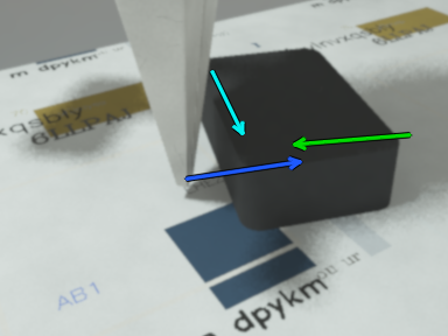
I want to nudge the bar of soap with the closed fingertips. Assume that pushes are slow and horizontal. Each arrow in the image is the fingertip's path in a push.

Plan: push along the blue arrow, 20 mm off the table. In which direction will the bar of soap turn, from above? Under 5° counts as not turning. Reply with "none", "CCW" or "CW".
CCW
